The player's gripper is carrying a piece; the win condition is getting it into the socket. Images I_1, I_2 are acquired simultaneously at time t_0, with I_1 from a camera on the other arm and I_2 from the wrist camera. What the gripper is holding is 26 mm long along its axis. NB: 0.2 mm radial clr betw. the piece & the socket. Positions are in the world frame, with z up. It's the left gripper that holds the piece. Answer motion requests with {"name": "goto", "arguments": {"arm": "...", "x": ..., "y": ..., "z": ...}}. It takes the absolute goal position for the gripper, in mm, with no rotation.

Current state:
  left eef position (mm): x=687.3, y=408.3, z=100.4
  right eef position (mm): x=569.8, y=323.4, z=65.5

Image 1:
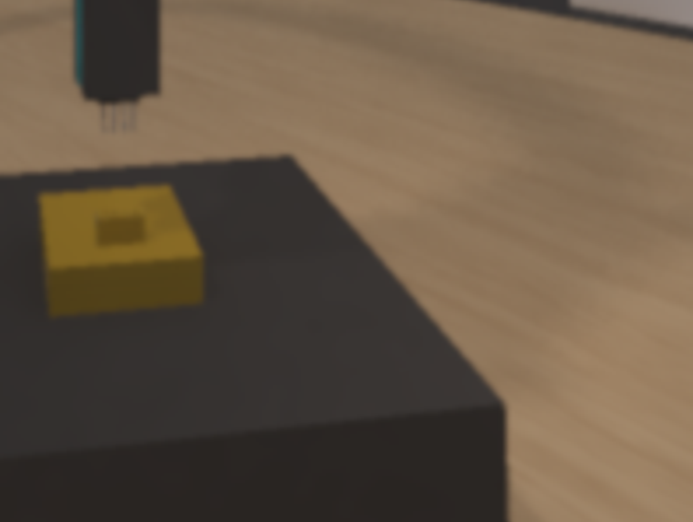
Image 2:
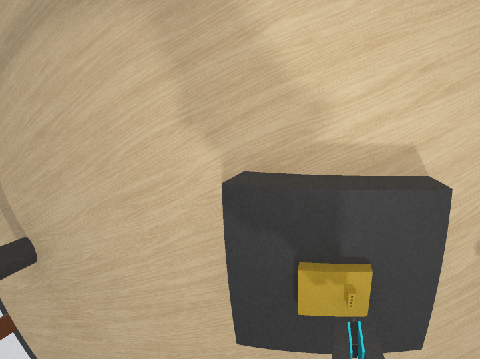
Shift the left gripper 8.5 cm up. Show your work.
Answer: Now at x=687.3, y=408.3, z=100.4
Move by x=0.0, y=0.0, z=85.0
x: 687.3 + 0.0 = 687.3
y: 408.3 + 0.0 = 408.3
z: 100.4 + 85.0 = 185.4
So: {"name": "goto", "arguments": {"arm": "left", "x": 687.3, "y": 408.3, "z": 185.4}}
